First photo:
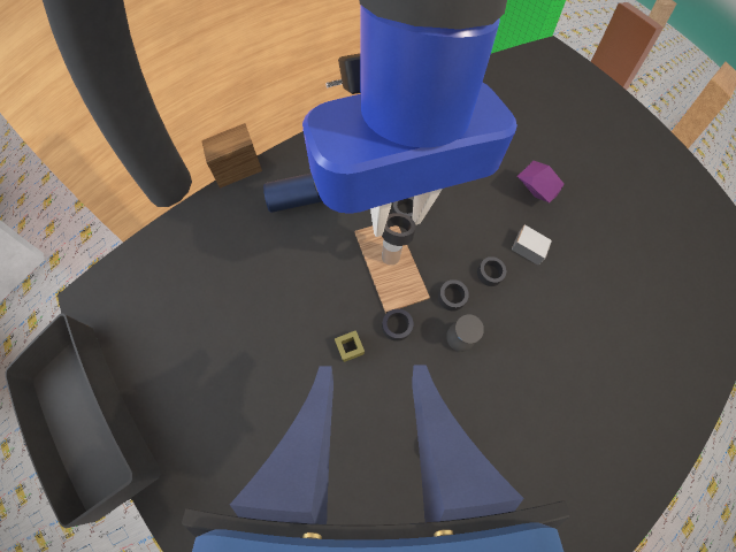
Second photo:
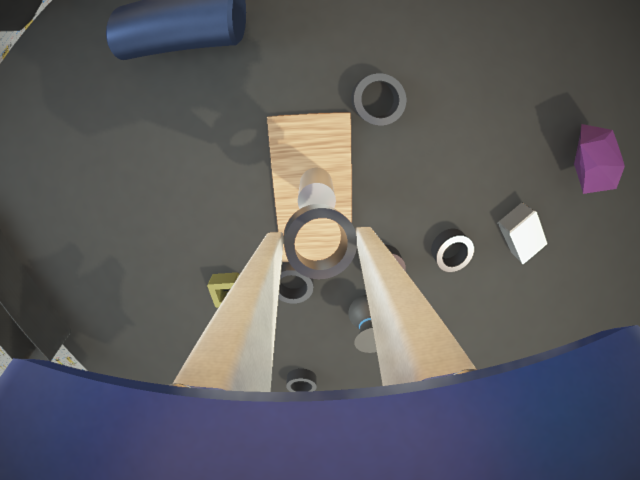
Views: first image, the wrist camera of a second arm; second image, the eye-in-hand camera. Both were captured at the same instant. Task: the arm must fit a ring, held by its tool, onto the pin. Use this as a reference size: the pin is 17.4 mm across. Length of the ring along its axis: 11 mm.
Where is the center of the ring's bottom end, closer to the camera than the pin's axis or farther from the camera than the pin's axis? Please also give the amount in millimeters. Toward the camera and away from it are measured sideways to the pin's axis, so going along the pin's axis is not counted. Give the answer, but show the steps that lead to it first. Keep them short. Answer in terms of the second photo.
The second photo: leading end at (316, 237), pin at (316, 201)
The first photo: leading end at (397, 234), pin at (393, 242)
Let g be the gap along the axis, d the offset away from the second photo's camera, and s the offset to the right in the second photo
s ≈ -0.3 mm
In the second photo it looks 13.9 mm out along the axis: 0.36 g + 0.93 d = 13.9
In the first photo it looks 7.3 mm out along the axis: 0.48 g - 0.78 d + 0.4 s = 7.3
Solving: g = 24.4 mm, d = 5.5 mm
Answer: farther, 5.5 mm
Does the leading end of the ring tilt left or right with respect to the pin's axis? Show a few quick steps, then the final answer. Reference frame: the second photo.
Leading end at (316, 237)
10 mm back along its center line: (321, 243)
If it were straight, that would be at (317, 250)
The difference has a component of 3.9 px right
At about 2.81 px/mm, that's 3.9 / 2.81 = 1.4 mm
Its rear end leans asin(1.4 / 10) = 8° that way, so its leading end points left
Answer: left
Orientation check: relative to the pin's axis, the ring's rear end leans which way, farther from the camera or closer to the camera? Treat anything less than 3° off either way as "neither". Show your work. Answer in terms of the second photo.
Leading end at (316, 237)
10 mm back along its center line: (321, 243)
If it were straight, that would be at (317, 250)
The difference has a component of 5.7 px closer to the camera
At about 2.44 px/mm, that's 5.7 / 2.44 = 2.3 mm
Its rear end leans asin(2.3 / 10) = 13° that way, so its leading end points farther from the camera
Answer: closer
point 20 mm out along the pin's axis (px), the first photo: (394, 231)
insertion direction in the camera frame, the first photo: [-0.01, 0.39, 0.92]
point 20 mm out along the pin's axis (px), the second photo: (317, 219)
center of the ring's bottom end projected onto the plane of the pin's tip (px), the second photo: (316, 212)
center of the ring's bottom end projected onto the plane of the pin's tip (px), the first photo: (394, 248)
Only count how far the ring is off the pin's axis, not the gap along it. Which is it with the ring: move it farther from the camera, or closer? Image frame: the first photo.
Move it farther from the camera, 5.1 mm.
